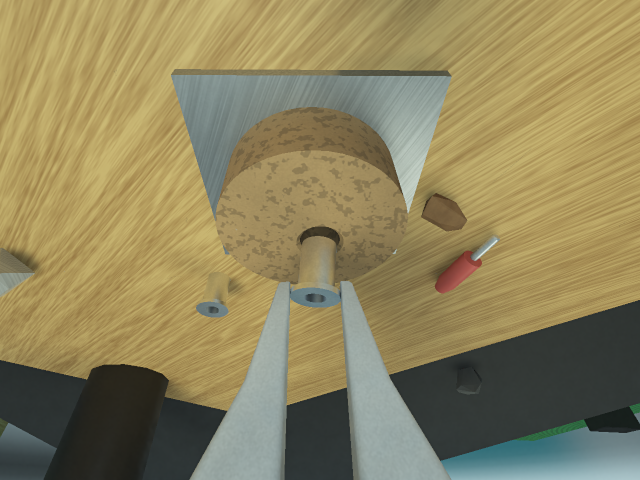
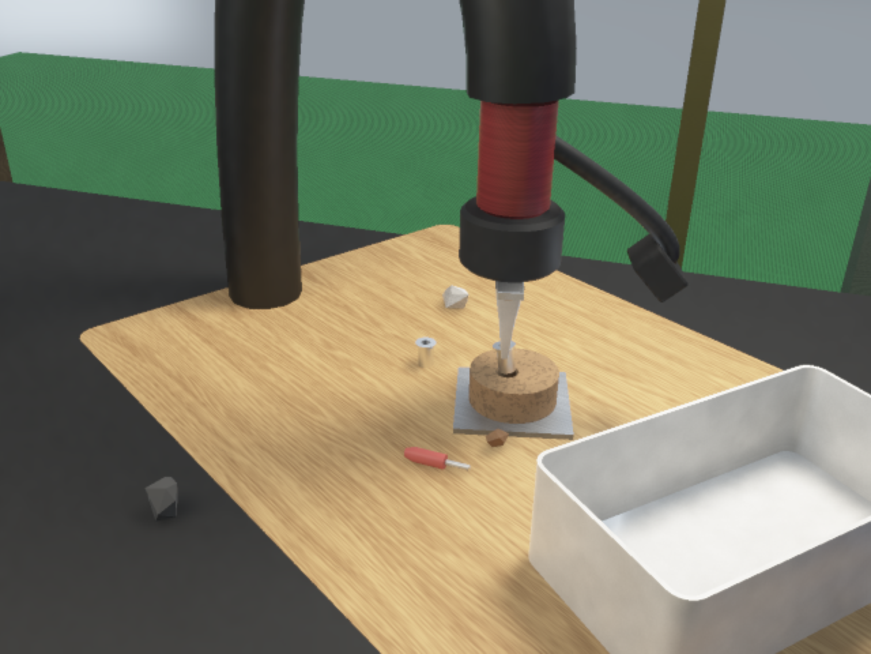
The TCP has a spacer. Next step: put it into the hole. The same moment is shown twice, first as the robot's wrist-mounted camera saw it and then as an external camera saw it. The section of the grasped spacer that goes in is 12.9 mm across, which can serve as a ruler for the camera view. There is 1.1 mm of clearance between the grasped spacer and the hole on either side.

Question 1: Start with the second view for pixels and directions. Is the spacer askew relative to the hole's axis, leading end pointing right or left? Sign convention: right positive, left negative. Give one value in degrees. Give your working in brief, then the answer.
Leading end at (507, 369)
10 mm back along its center line: (505, 358)
If it were straight, that would be at (507, 358)
The difference has a component of 2.2 px left
At about 1.33 px/mm, that's 2.2 / 1.33 = 1.7 mm
Its rear end leans asin(1.7 / 10) = 10° that way, so its leading end points right
Answer: 10
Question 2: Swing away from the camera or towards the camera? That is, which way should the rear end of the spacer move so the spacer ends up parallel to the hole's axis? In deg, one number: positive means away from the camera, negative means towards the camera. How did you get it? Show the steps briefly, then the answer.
Leading end at (507, 369)
10 mm back along its center line: (505, 358)
If it were straight, that would be at (507, 358)
The difference has a component of 0.5 px away from the camera
At about 0.66 px/mm, that's 0.5 / 0.66 = 0.8 mm
Its rear end leans asin(0.8 / 10) = 5° that way, so its leading end points towards the camera
Answer: -5
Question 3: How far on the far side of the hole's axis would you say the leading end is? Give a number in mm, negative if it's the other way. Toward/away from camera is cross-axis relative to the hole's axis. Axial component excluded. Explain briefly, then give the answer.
The second view: leading end at (507, 369), hole at (507, 371)
The first view: leading end at (319, 245), hole at (320, 242)
Let g be the gap along the axis, d the offset away from the second view's camera, and s the offset to the right in the second view
s ≈ 0.0 mm
In the second view it looks 1.3 mm out along the axis: 0.86 g + 0.52 d = 1.3
In the first view it looks -0.3 mm across the axis (right is positive): -1.0 d + 0.09 s = -0.3
Solving: g = 1.3 mm, d = 0.3 mm
Answer: 0.3
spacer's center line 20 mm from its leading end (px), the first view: (315, 295)
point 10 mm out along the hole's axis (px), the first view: (320, 263)
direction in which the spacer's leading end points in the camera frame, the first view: [0.08, -0.84, 0.53]
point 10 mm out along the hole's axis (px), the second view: (507, 360)
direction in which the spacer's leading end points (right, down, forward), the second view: [0.14, 0.91, 0.38]
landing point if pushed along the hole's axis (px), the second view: (507, 371)
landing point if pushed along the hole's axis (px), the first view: (319, 242)
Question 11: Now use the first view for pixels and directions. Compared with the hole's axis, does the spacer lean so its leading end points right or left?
right
